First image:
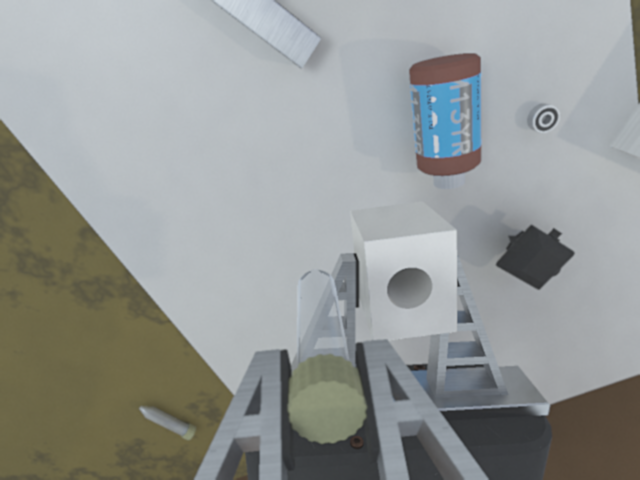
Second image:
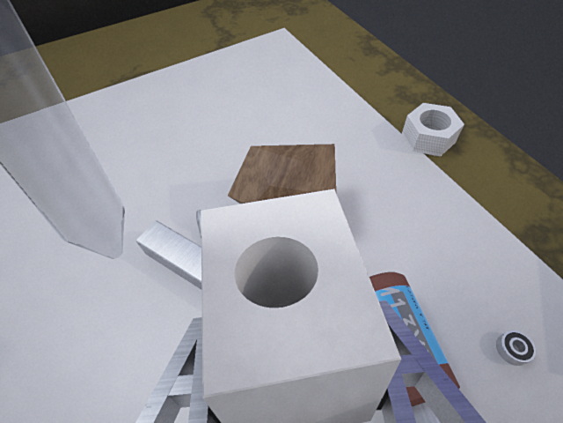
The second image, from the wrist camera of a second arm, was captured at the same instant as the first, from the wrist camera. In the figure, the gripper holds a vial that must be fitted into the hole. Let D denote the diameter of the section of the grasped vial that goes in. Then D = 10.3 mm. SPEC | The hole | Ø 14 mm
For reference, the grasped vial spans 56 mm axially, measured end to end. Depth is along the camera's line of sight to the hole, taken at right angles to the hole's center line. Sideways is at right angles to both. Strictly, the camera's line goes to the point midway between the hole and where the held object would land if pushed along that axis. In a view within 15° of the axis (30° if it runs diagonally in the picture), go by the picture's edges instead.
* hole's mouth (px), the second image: (276, 269)
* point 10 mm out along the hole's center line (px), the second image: (271, 231)
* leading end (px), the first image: (315, 273)
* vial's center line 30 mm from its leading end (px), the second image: (11, 100)
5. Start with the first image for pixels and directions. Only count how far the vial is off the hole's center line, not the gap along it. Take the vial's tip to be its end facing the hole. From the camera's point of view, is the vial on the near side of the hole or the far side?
The near side.
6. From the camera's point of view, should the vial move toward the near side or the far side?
Toward the far side.
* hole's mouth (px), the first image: (409, 288)
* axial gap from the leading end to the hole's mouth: 0.2 mm
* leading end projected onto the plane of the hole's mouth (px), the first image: (315, 272)
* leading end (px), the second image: (115, 253)
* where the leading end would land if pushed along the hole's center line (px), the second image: (115, 253)
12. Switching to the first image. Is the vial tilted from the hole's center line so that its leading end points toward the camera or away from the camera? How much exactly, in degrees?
0.0°
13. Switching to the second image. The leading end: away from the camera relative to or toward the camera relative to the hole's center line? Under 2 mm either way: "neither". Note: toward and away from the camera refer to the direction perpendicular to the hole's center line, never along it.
away
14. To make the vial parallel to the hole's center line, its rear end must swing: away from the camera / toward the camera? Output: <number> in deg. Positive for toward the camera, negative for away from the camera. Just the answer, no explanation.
0.0
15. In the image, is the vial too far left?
Yes
